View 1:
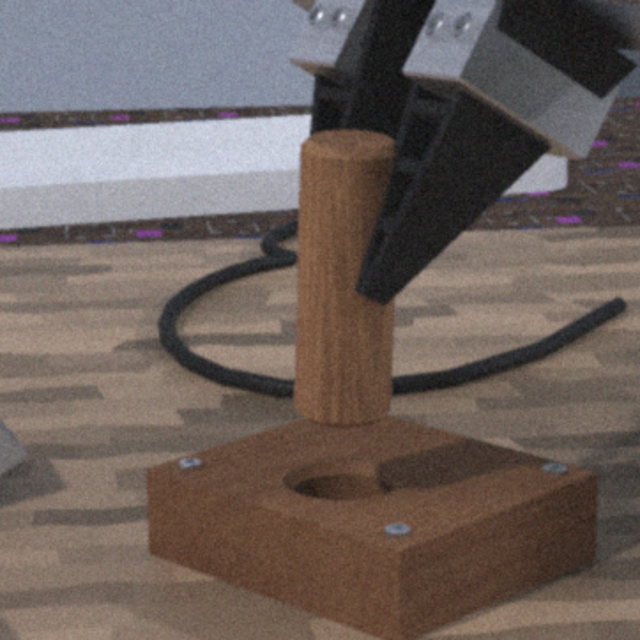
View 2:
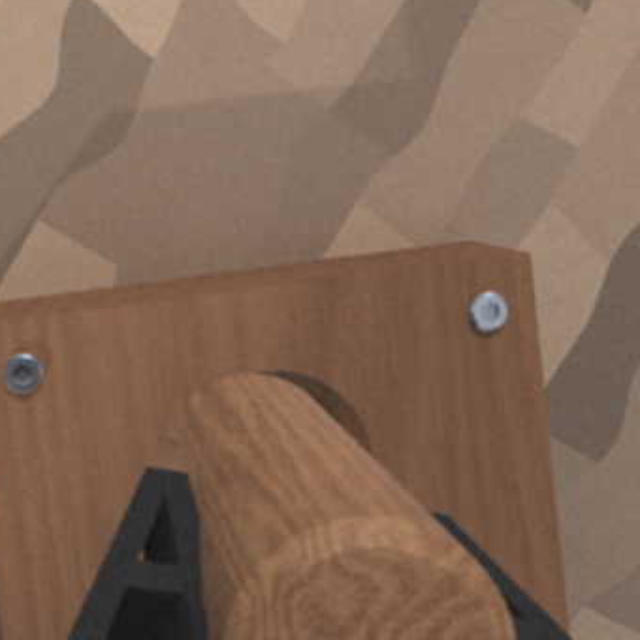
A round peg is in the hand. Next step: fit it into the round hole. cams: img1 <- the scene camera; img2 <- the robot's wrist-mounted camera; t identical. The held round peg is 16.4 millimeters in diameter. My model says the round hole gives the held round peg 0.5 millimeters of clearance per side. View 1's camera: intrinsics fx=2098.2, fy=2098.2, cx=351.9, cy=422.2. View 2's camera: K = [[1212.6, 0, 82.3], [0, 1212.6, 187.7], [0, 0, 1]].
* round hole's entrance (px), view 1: (342, 480)
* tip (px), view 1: (342, 413)
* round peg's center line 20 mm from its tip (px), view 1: (345, 301)
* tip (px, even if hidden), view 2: (248, 458)
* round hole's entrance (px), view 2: (274, 469)
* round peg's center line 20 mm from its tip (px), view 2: (286, 522)
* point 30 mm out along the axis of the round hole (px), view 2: (361, 569)
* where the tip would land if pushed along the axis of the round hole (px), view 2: (219, 422)
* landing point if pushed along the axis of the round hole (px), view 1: (342, 494)
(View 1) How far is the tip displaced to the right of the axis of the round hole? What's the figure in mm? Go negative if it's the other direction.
0
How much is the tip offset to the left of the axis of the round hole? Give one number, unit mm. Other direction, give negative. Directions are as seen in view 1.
0
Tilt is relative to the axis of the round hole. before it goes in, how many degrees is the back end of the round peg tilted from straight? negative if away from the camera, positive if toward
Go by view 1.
+4°
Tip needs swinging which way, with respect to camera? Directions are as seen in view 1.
Toward the camera.
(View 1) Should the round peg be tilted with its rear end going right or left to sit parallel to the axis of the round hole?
left
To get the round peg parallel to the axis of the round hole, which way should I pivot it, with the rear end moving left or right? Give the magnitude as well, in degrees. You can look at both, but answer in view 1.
left, 2 deg
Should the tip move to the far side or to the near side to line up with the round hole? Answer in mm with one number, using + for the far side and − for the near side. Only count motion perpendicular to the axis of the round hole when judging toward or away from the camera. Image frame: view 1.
+8
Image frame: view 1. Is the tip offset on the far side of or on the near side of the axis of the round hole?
near side
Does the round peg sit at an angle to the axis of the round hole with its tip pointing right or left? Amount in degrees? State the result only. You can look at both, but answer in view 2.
right, 4 deg
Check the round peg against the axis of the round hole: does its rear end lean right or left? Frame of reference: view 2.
left
